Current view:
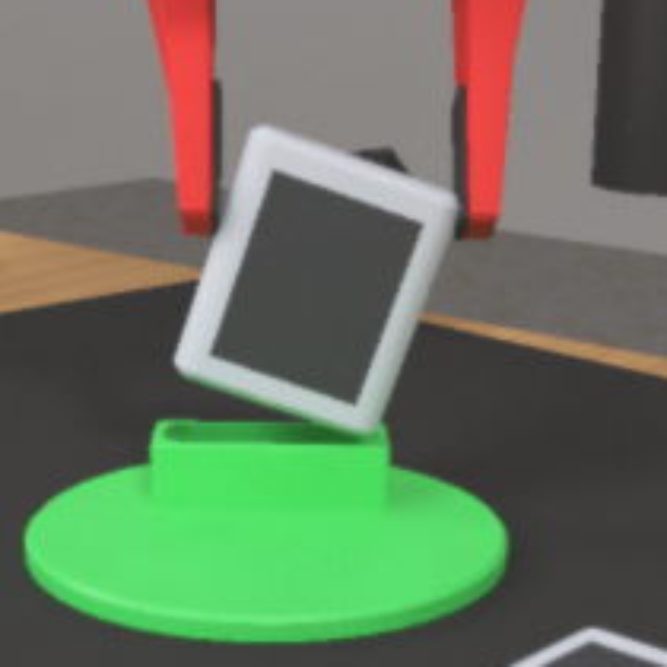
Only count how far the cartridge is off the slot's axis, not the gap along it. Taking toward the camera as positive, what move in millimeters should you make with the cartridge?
-5.9 mm
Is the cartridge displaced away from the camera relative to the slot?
No
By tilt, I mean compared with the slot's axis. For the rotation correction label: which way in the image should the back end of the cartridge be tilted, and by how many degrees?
Left, 19°
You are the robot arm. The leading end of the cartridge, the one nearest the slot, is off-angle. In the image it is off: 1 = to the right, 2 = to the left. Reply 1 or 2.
2
